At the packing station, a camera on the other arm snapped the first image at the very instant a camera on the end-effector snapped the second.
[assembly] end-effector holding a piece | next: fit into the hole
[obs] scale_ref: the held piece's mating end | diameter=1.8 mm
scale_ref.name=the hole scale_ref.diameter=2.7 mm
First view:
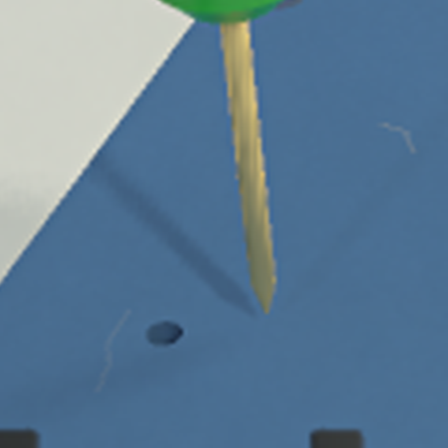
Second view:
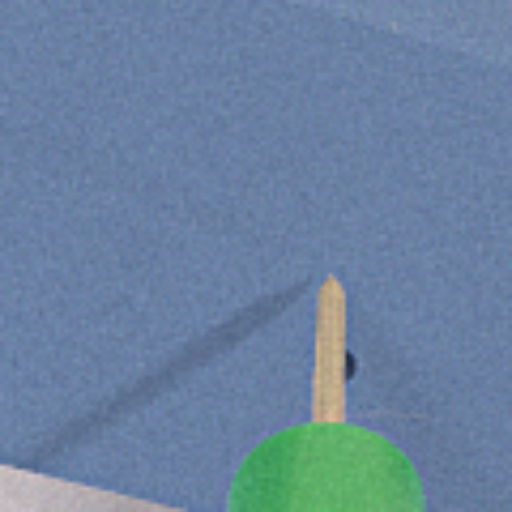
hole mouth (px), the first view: (163,333)
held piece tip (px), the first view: (266,313)
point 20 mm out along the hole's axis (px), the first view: (130,97)
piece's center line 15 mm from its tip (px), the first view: (246,134)
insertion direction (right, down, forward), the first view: [0.11, 0.77, 0.62]
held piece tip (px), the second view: (331,276)
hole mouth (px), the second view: (336,366)
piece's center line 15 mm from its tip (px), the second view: (329,391)
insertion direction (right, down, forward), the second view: [0.00, -0.58, 0.82]
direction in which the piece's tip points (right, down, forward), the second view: [0.02, -0.58, 0.81]
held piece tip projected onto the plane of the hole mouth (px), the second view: (331,267)
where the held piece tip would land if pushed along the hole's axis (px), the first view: (268,328)
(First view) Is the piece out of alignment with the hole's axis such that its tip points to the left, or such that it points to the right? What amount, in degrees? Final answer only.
0 degrees
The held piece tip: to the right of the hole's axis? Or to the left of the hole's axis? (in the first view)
right
